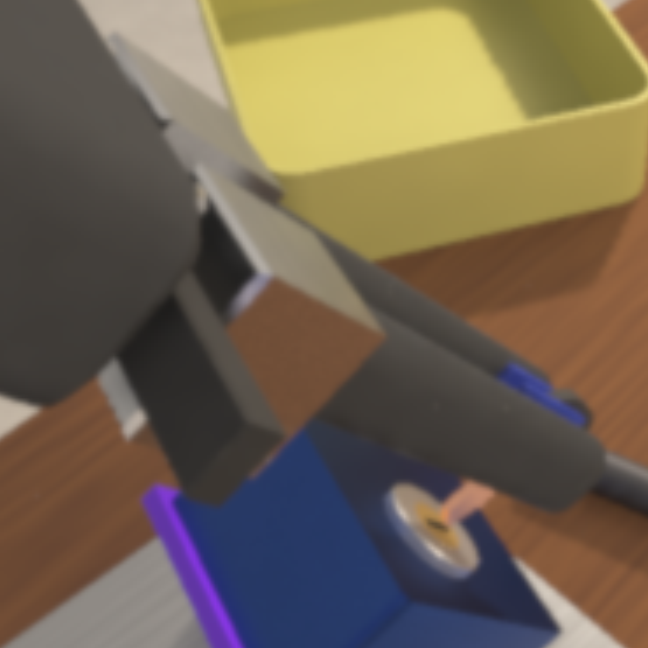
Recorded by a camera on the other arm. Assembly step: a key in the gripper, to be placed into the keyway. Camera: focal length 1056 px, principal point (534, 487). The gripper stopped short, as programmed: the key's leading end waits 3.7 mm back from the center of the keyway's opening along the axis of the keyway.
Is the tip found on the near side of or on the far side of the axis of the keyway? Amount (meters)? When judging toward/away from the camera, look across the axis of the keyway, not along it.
Can't tell exactly from this view: probably between 0.0120 m to the near side and 0.0010 m to the near side. A closer look or another angle would help.

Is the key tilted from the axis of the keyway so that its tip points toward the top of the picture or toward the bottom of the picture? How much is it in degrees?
3° up

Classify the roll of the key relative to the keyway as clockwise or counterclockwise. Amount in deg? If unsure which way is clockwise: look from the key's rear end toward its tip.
Can't tell exactly from this view: probably between 35° clockwise and 10° counterclockwise. I'd look again from closer, or from another side.
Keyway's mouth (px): (437, 525)
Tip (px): (445, 521)
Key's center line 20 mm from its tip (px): (509, 465)
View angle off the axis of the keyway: 71°
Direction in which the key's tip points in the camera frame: [-0.74, 0.65, 0.17]
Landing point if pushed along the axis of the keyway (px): (435, 532)
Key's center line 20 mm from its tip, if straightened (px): (505, 463)
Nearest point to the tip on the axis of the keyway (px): (447, 514)
